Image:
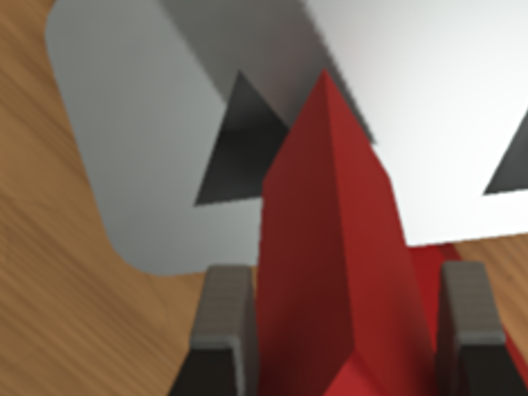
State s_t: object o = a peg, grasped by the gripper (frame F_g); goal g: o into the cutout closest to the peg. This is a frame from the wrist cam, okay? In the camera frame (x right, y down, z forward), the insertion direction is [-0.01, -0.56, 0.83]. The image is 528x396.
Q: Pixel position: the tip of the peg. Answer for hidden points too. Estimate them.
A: [326, 143]

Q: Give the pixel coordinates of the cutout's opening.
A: [257, 157]

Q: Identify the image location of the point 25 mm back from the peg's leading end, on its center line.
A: [331, 196]

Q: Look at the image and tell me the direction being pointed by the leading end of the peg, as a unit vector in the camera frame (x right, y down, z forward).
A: [-0.06, -0.56, 0.83]

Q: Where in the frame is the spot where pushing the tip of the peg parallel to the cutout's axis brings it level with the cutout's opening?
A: [326, 127]

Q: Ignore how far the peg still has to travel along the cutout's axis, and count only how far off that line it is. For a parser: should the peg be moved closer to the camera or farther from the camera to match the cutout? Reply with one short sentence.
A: It should be moved farther from the camera.

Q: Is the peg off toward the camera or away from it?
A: toward

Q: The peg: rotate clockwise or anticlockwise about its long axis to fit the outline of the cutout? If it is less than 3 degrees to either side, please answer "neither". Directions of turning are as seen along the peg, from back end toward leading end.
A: anticlockwise

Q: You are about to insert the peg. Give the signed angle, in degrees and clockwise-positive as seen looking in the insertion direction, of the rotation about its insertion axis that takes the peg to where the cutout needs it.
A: -7.1°

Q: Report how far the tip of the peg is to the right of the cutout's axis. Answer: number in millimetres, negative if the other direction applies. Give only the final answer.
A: 13.4

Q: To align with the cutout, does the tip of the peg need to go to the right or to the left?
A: left

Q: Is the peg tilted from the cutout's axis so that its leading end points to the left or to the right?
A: left

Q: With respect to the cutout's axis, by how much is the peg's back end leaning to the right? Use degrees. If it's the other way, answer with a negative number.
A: 2.5

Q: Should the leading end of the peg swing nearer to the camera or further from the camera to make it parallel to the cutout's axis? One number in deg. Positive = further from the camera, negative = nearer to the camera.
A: -0.9
